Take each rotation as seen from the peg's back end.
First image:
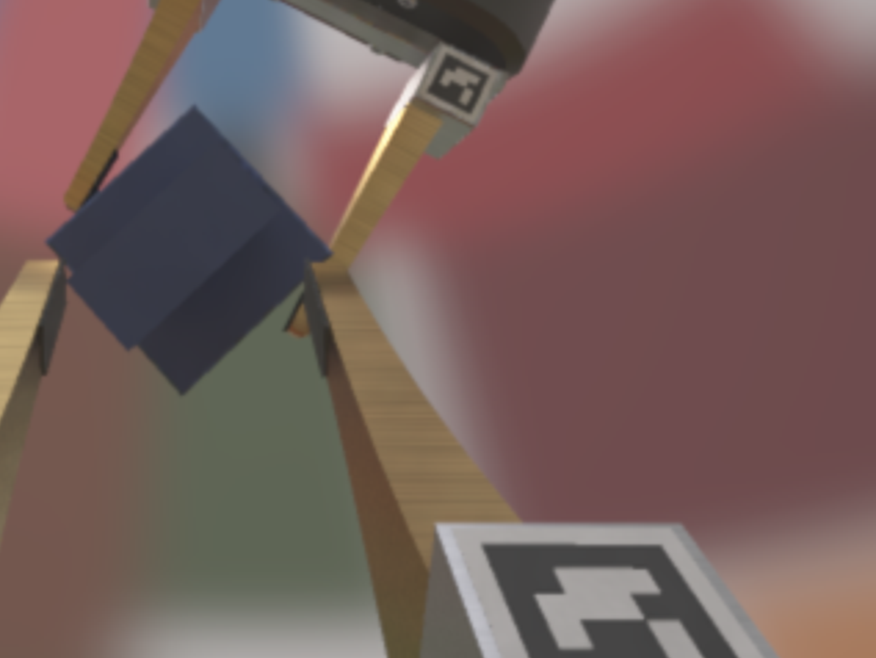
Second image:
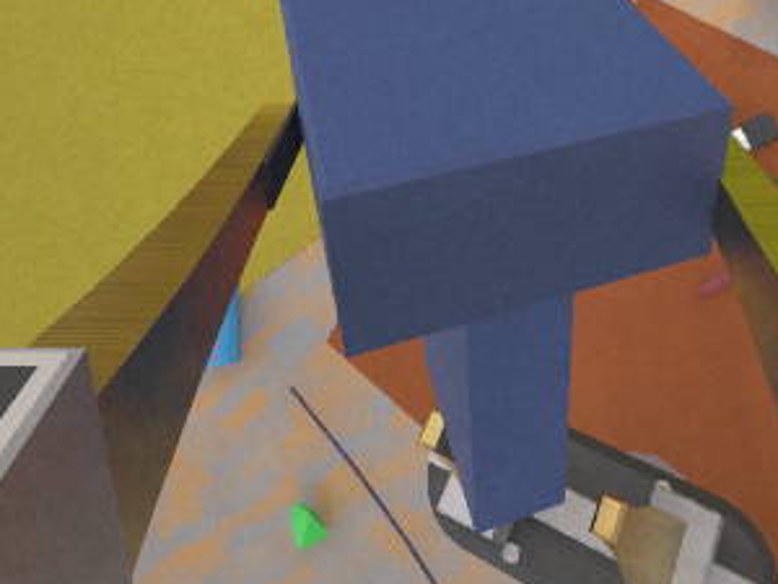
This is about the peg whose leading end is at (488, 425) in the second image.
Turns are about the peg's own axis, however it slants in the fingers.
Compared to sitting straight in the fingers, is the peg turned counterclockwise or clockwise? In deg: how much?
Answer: counterclockwise, 18°
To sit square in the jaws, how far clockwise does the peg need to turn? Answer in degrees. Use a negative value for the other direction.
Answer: 18
